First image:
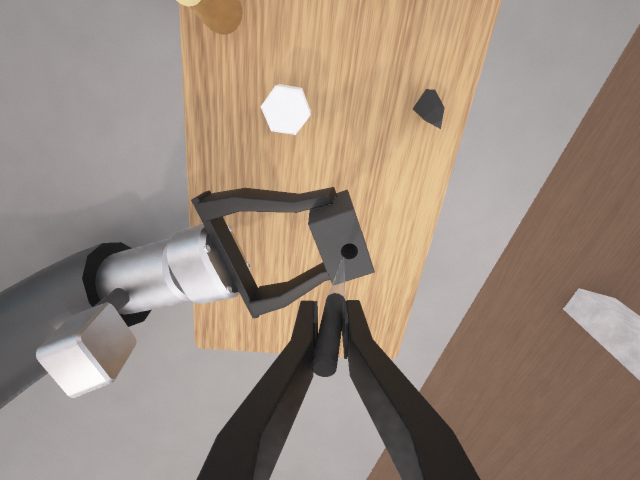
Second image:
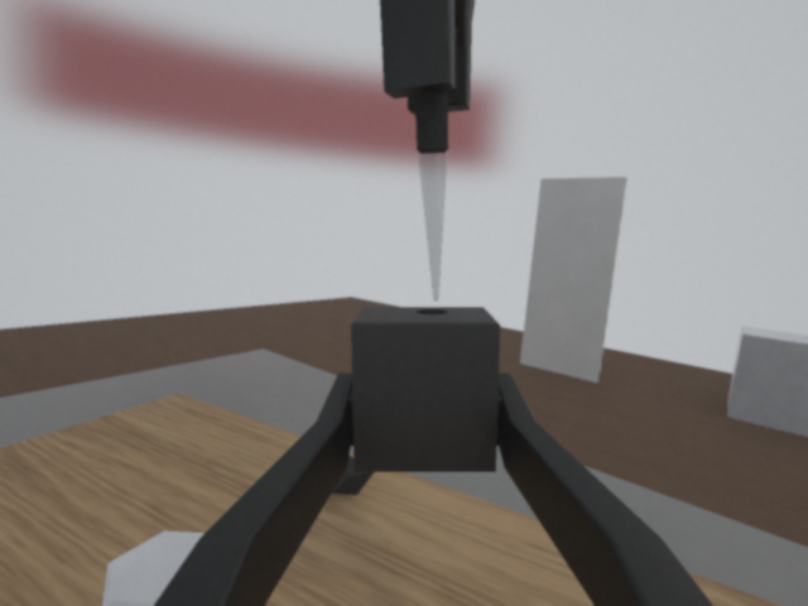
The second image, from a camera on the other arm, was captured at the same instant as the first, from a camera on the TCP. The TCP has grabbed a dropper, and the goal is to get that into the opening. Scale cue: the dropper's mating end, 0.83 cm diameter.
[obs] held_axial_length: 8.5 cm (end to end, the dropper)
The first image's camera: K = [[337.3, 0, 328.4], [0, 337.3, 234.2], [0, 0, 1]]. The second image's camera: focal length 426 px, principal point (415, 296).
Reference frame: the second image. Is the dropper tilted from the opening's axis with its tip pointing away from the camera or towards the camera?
Away

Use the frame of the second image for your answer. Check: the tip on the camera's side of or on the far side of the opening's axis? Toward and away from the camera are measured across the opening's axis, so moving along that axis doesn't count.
Camera's side

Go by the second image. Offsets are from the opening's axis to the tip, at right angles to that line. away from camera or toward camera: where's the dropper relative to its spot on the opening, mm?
toward camera, 4 mm

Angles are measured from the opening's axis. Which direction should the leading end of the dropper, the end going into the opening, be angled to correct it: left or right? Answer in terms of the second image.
left

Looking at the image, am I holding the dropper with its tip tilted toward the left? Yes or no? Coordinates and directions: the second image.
No
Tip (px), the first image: (343, 258)
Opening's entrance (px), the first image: (349, 251)
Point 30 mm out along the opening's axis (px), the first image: (354, 276)
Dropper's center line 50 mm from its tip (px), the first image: (334, 309)
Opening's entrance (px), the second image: (432, 311)
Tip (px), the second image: (436, 301)
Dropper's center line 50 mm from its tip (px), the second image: (432, 127)
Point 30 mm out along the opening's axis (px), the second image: (432, 216)
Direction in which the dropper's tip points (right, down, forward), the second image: [0.04, 0.96, 0.28]
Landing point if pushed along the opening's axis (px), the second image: (436, 314)
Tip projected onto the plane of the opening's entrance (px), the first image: (343, 255)
